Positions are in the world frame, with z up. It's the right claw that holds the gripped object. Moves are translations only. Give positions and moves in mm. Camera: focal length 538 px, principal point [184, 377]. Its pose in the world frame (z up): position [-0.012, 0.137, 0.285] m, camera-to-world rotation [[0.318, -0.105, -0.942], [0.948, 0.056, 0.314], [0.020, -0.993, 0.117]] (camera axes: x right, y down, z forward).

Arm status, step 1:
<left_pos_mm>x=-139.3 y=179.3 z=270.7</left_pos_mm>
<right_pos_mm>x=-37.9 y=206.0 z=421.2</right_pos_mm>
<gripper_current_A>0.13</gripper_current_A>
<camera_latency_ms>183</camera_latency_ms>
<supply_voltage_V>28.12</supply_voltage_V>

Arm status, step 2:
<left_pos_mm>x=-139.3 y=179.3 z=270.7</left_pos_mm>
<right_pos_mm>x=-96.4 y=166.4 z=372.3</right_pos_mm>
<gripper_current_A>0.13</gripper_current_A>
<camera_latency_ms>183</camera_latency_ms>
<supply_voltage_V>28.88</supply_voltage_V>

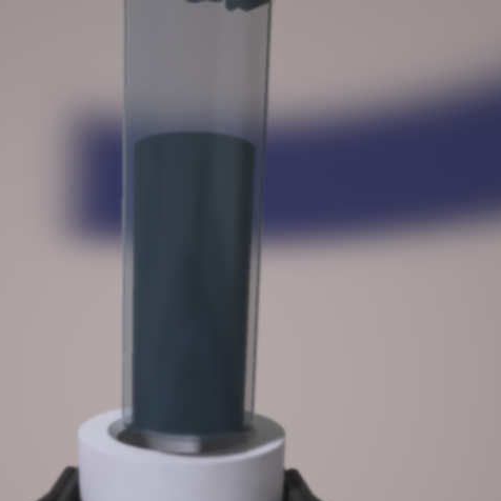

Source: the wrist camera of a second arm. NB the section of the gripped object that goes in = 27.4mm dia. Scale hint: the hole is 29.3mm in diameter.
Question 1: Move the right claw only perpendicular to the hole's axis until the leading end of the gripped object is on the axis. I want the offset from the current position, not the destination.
x=-7.9 y=1.4 z=2.6
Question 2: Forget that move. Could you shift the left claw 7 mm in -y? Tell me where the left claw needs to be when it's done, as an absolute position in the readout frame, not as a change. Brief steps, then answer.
Now at x=-139.3 y=179.3 z=270.7
Move by x=0.0 y=-7.0 z=0.0
x: -139.3 + 0.0 = -139.3
y: 179.3 - 7.0 = 172.3
z: 270.7 + 0.0 = 270.7
=> x=-139.3 y=172.3 z=270.7
